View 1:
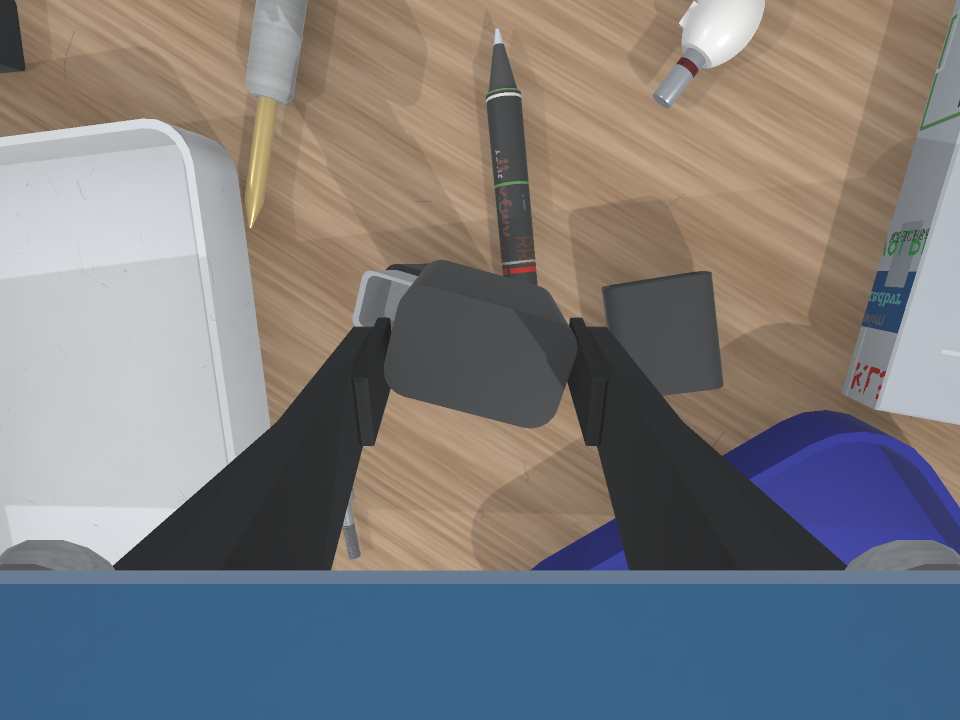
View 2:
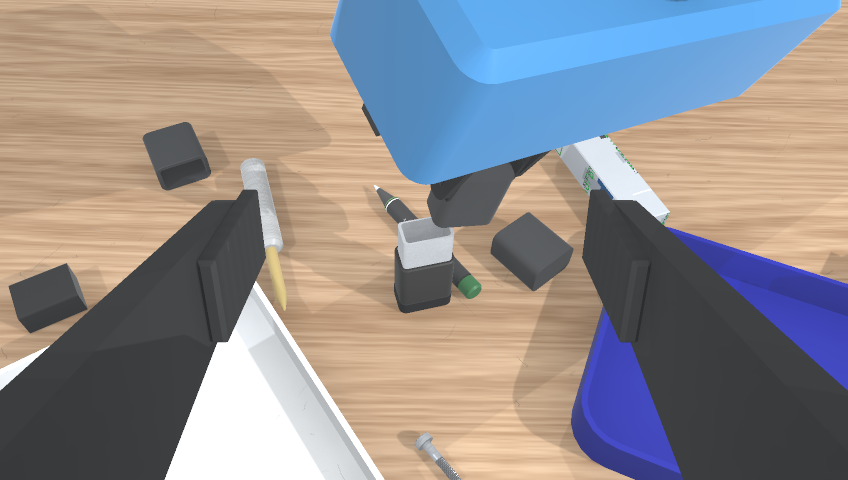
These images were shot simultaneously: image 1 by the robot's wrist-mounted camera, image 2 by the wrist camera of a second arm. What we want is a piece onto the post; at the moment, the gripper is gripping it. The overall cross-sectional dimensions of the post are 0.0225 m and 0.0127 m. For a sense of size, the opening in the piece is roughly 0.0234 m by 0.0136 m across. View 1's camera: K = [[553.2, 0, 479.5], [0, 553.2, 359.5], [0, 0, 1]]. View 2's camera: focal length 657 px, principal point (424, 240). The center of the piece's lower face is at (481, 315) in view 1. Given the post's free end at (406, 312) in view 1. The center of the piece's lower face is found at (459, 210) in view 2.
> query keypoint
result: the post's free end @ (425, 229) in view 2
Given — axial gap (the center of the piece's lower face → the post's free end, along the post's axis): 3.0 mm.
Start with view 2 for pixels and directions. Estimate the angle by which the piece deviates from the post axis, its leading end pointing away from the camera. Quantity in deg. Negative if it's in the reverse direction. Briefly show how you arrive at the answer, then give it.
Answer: Leading end at (459, 210)
20 mm back along its center line: (472, 180)
If it were straight, that would be at (462, 178)
The difference has a component of 0.9 px closer to the camera
At about 1.78 px/mm, that's 0.9 / 1.78 = 0.5 mm
Its back end leans asin(0.5 / 20) = 1° that way, so its leading end points farther from the camera
=> 1
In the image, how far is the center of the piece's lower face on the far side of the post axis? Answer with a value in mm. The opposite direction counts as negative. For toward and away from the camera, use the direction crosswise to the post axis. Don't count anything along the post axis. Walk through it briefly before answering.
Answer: View 2: leading end at (459, 210), post at (425, 229)
View 1: leading end at (481, 315), post at (406, 312)
Let g be the gap along the axis, d the offset away from view 2's camera, and s the offset to the right in view 2
s ≈ 13.4 mm
In view 2 it looks 8.9 mm out along the axis: 0.63 g + 0.77 d - 0.03 s = 8.9
In view 1 it looks -14.2 mm out along the axis: 0.3 g - 0.74 d - 0.6 s = -14.2
Solving: g = 3.1 mm, d = 9.6 mm
=> 9.6
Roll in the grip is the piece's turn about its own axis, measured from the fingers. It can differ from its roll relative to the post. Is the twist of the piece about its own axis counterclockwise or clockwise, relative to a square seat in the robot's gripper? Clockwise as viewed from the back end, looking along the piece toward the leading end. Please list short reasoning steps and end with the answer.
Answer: Across its leading end, its midline runs from (429, 212) to (487, 208)
Square in the fingers, that would run from (432, 219) to (484, 202)
So it's rolled about 15° clockwise
=> clockwise
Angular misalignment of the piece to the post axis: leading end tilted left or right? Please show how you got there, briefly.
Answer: Leading end at (459, 210)
20 mm back along its center line: (472, 180)
If it were straight, that would be at (462, 178)
The difference has a component of 9.9 px right
At about 2.45 px/mm, that's 9.9 / 2.45 = 4.0 mm
Its back end leans asin(4.0 / 20) = 12° that way, so its leading end points left
=> left
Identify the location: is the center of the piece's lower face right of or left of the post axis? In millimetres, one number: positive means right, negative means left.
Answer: 13.4
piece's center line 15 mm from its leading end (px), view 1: (480, 334)
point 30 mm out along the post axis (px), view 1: (350, 327)
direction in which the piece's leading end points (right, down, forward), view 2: [-0.23, 0.57, 0.79]
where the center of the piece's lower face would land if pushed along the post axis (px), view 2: (458, 215)
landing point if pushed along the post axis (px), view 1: (483, 313)
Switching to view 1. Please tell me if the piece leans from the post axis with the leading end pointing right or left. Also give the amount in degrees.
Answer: 9° left
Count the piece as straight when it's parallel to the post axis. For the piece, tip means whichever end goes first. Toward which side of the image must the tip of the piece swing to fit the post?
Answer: Right
